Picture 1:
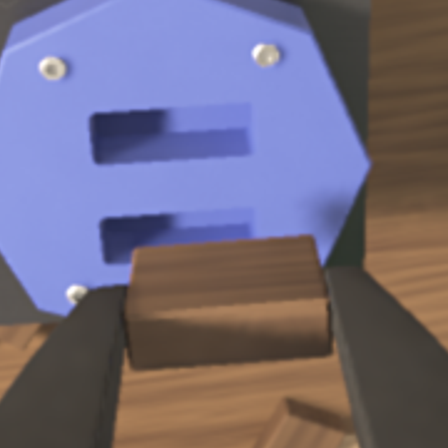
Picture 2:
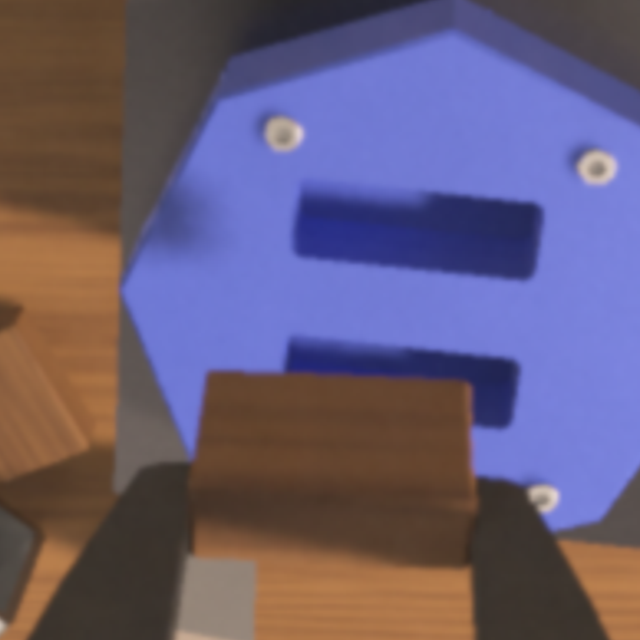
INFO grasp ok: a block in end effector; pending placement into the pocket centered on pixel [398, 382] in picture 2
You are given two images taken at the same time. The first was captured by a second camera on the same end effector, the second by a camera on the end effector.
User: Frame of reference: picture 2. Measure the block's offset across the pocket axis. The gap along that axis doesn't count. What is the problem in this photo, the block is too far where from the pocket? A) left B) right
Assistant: A

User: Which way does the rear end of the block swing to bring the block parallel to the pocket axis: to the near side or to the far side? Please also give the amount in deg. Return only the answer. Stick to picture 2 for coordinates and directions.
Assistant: 5.8° to the near side

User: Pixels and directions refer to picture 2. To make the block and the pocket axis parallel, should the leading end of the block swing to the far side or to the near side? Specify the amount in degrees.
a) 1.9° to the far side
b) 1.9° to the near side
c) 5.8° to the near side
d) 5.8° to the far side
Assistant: d

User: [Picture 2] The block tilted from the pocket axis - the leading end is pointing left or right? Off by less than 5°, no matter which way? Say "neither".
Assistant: neither

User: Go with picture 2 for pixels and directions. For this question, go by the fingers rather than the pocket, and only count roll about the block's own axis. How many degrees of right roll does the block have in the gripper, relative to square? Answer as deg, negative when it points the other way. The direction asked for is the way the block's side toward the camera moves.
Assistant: 0.0

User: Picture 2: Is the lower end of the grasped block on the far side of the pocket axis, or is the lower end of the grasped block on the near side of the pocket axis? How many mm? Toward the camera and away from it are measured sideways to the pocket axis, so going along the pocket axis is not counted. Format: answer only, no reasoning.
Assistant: 10.9 mm to the near side

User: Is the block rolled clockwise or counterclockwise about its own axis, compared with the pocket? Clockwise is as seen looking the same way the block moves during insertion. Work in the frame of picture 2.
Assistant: counterclockwise

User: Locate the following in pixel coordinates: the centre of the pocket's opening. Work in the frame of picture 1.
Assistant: [173, 134]

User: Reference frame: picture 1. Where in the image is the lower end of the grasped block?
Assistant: [226, 264]

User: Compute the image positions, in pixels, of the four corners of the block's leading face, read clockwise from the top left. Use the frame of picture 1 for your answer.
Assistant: [138, 249], [310, 235], [312, 280], [143, 293]

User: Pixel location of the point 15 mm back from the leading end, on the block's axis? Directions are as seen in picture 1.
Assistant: [228, 314]

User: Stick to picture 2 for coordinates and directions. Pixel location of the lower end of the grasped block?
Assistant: [336, 404]

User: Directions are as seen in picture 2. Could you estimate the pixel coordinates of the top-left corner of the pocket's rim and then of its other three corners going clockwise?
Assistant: [282, 333], [523, 359], [511, 431], [277, 406]

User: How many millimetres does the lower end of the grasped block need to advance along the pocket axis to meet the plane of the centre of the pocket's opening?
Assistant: 25.2 mm

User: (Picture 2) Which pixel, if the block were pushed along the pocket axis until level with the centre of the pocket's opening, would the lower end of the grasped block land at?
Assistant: [351, 298]

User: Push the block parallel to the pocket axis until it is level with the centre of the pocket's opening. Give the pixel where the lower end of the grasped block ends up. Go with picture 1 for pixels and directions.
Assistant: [215, 186]
